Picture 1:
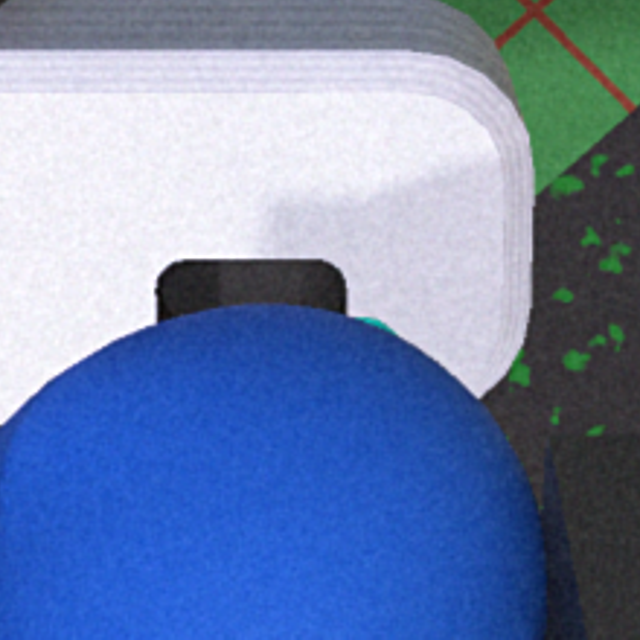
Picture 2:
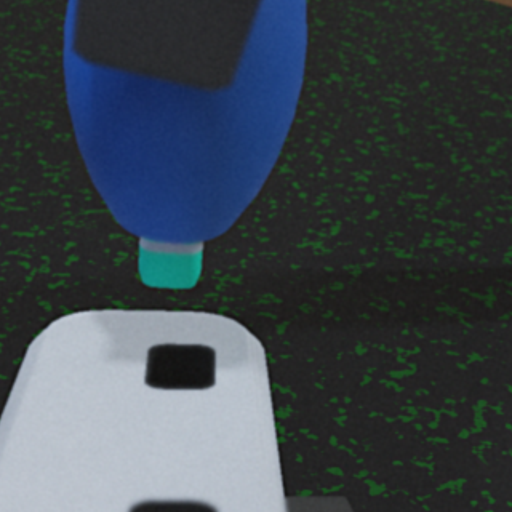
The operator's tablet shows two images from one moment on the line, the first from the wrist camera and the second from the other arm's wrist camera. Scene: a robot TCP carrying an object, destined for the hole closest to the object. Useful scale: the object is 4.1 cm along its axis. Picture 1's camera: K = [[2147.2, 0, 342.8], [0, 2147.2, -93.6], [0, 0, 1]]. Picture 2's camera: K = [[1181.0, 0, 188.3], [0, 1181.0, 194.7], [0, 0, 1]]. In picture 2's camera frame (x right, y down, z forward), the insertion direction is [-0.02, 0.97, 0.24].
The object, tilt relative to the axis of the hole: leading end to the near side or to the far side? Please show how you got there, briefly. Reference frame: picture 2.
Leading end at [169, 265]
10 mm back along its center line: [176, 176]
If it were straight, that would be at [171, 171]
The difference has a component of 3.5 px to the near side
At about 2.23 px/mm, that's 3.5 / 2.23 = 1.6 mm
Its rear end leans asin(1.6 / 10) = 9° that way, so its leading end points to the far side
Final answer: Far side

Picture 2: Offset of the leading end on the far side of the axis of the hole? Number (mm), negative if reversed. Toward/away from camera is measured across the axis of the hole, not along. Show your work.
Picture 2: leading end at [169, 265], hole at [180, 365]
Picture 1: leading end at [312, 353], hole at [251, 310]
Let g be the gap along the axis, d the offset away from picture 2's camera, and s the offset to the right in picture 2
s ≈ -1.3 mm
In picture 2 it looks 10.3 mm out along the axis: 0.93 g + 0.38 d = 10.3
In picture 1 it looks 3.8 mm across the axis (right is positive): 1.0 d + 0.08 s = 3.8
Solving: g = 9.5 mm, d = 3.9 mm
Final answer: 3.9

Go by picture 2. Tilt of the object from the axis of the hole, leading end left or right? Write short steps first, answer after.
Leading end at [169, 265]
10 mm back along its center line: [176, 176]
If it were straight, that would be at [171, 171]
The difference has a component of 5.1 px right
At about 9.92 px/mm, that's 5.1 / 9.92 = 0.5 mm
Its rear end leans asin(0.5 / 10) = 3° that way, so its leading end points left
Final answer: Left

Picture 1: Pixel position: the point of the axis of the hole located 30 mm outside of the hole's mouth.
[237, 549]

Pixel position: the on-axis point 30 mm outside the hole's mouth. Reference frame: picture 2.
[185, 73]

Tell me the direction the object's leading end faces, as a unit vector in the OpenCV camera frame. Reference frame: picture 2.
[-0.07, 0.92, 0.39]

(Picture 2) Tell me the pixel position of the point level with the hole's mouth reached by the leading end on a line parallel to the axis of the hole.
[168, 351]

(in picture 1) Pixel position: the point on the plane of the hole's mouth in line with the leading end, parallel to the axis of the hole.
[311, 290]
